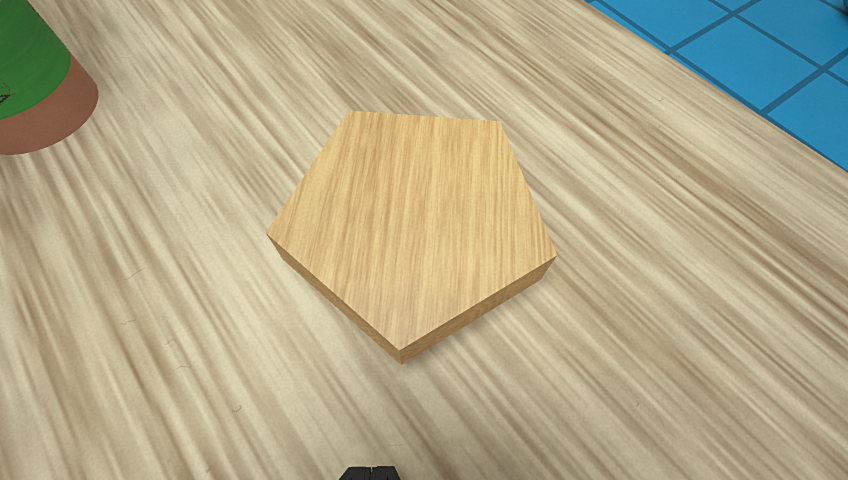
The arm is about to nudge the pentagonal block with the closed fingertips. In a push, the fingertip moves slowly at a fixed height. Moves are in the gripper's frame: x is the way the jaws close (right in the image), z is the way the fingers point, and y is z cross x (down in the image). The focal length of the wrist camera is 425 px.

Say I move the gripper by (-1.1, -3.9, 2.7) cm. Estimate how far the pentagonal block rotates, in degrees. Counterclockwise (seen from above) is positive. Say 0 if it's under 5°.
-12

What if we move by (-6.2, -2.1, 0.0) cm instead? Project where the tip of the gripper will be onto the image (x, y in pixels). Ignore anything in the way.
(87, 389)

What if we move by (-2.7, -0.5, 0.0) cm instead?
(253, 455)

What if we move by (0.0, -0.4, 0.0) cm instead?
(371, 457)
